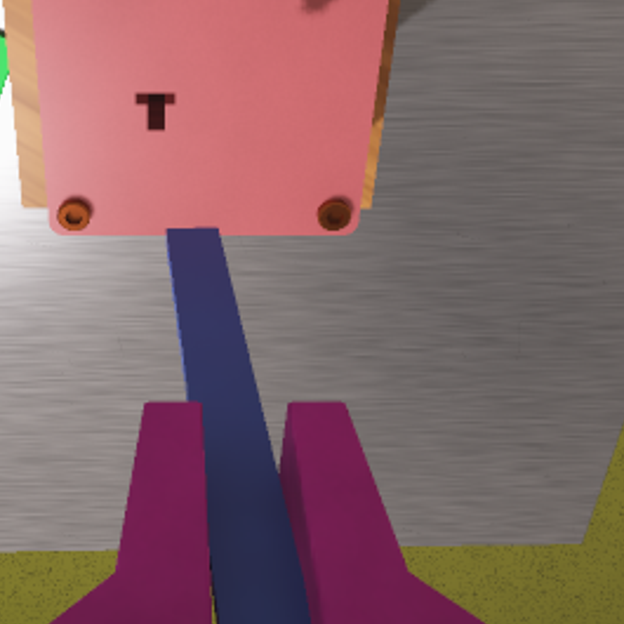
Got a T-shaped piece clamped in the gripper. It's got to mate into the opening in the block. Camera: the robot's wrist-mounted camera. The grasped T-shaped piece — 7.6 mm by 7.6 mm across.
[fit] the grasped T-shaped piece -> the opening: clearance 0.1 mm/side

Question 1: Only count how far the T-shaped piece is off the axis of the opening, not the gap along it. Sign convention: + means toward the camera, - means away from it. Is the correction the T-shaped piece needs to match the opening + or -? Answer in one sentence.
The correction is +.
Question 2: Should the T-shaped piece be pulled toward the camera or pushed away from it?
pulled
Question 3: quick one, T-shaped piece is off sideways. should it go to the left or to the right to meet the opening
to the left
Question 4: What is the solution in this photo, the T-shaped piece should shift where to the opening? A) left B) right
A
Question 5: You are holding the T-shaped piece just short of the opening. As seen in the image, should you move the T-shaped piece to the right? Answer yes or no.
No
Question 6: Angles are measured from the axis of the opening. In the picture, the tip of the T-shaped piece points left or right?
left
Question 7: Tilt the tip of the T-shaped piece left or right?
Right
